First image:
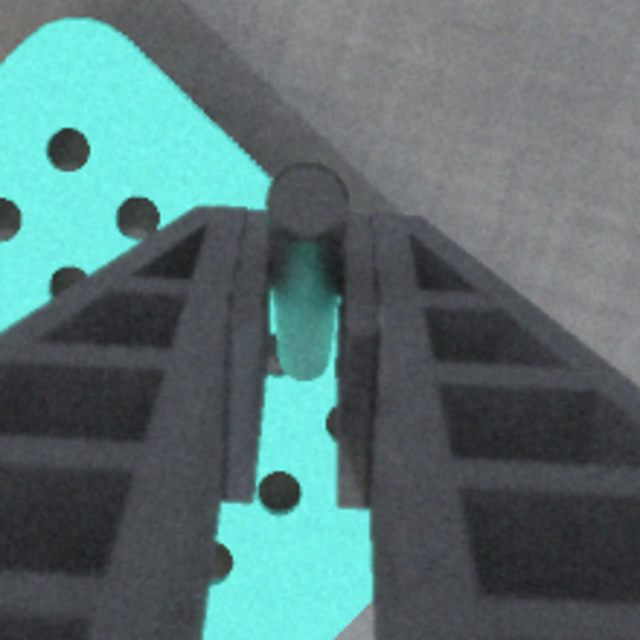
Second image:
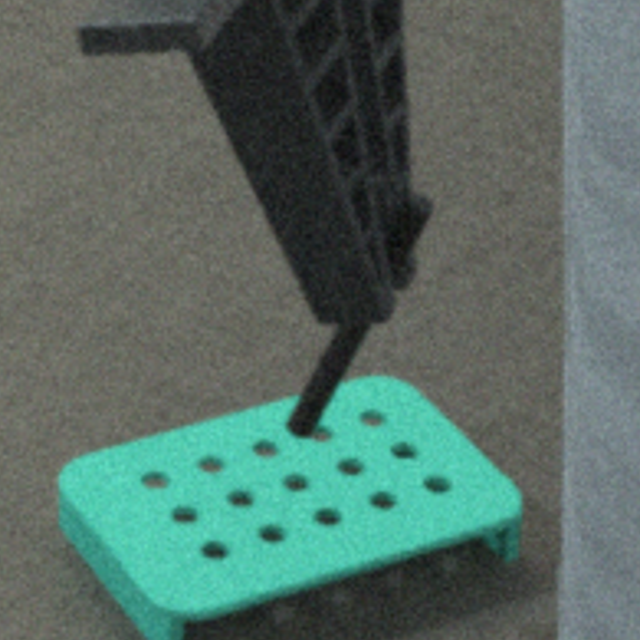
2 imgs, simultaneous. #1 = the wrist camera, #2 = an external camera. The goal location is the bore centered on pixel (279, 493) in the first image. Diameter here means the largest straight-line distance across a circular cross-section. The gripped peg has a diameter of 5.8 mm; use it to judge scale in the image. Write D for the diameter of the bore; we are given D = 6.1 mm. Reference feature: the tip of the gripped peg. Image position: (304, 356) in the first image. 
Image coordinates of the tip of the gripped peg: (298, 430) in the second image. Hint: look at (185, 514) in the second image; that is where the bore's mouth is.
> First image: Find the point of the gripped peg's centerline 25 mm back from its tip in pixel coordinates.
(305, 310)
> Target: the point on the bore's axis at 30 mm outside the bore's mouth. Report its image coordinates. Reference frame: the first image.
(271, 572)
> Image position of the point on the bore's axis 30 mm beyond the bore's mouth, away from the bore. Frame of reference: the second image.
(188, 393)
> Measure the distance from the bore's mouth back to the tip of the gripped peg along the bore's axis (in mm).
30 mm
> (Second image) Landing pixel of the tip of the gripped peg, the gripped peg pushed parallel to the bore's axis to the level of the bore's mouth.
(292, 550)
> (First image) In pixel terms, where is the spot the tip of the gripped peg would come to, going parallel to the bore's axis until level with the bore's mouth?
(306, 314)
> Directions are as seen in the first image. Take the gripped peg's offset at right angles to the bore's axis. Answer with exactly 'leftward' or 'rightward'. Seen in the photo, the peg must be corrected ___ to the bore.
leftward
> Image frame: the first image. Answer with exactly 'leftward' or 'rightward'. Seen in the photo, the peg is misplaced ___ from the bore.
rightward
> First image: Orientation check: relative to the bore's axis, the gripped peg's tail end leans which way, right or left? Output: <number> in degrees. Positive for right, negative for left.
1
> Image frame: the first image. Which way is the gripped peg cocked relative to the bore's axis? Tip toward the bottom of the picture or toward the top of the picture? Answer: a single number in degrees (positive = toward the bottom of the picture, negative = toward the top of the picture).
21
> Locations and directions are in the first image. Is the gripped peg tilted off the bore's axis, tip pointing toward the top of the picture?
No
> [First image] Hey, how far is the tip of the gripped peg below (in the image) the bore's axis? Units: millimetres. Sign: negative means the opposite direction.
-24
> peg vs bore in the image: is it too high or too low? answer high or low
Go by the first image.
high
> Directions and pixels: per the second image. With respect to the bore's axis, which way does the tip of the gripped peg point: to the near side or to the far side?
Far side
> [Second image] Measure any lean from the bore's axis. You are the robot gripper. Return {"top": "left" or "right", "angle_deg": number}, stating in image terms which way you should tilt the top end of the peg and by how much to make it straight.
{"top": "left", "angle_deg": 20}
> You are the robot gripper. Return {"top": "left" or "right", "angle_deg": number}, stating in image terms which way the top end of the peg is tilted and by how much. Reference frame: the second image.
{"top": "right", "angle_deg": 20}
